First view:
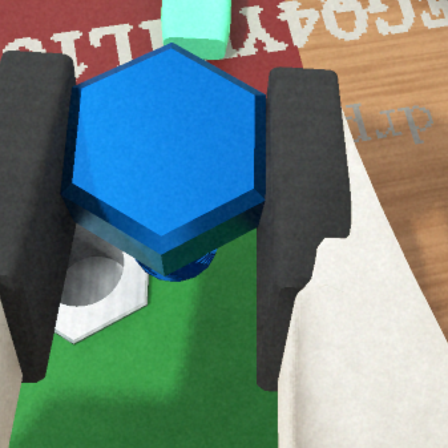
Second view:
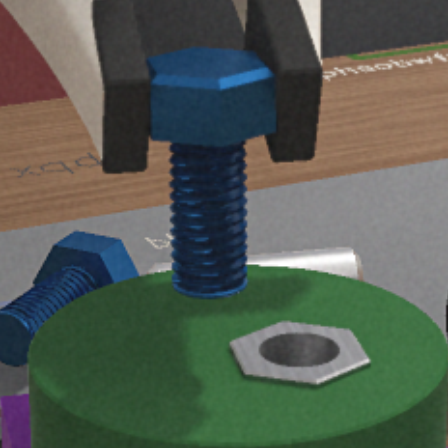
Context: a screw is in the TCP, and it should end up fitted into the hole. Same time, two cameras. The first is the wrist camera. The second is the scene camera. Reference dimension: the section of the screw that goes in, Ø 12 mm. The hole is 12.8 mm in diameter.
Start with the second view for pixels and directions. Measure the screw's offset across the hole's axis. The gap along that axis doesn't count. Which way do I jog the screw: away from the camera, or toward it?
away
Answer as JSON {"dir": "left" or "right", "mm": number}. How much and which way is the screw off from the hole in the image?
{"dir": "left", "mm": 13.9}
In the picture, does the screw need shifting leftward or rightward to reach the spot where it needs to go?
It needs shifting rightward.
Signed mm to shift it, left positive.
-13.9 mm
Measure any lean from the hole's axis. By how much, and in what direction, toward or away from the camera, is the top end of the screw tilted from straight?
2° away from the camera
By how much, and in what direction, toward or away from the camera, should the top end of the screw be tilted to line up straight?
2° toward the camera
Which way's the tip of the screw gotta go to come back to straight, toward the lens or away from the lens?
Away
